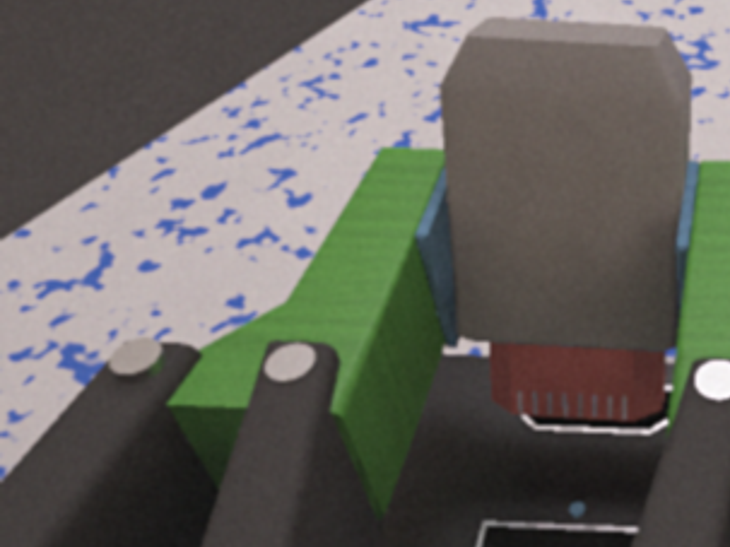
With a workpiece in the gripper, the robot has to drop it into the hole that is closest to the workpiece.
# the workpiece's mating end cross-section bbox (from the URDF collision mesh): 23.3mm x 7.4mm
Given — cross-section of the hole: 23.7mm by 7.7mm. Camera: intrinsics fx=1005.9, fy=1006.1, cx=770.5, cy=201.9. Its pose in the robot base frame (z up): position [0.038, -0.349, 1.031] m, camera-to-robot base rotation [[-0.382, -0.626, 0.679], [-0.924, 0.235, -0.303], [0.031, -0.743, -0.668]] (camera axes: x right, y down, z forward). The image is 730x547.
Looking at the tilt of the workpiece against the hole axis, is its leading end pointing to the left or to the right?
Left
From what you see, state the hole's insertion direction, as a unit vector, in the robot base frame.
[0.00, 0.00, -1.00]
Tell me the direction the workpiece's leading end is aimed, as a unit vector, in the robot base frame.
[-0.30, 0.15, -0.94]
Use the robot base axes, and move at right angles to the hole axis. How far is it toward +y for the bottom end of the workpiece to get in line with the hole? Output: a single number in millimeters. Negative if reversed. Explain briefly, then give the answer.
Move to the right ≈ 2.6 mm, along [-0.14, -0.99, 0.00]
Move away from the viewer ≈ 6.2 mm, along [0.99, -0.14, 0.00]
y: 2.6 × -0.99 + 6.2 × -0.14 = -3.4 mm
So: -3.4
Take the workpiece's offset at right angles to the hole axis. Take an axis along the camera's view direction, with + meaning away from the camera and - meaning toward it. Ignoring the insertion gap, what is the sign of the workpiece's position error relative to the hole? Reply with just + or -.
-
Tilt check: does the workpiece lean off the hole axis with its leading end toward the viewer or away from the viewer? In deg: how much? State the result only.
Toward, 18°
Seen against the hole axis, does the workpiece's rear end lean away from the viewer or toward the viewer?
Away
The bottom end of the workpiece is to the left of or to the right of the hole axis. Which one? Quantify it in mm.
Left, 2.6 mm
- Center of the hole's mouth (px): [597, 407]
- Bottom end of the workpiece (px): [578, 403]
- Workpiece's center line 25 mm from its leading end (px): [574, 239]
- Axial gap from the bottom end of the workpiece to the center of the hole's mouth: 9.8 mm
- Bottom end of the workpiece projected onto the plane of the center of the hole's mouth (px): [584, 444]
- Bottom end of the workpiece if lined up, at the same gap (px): [591, 365]
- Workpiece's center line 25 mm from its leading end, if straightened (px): [557, 278]
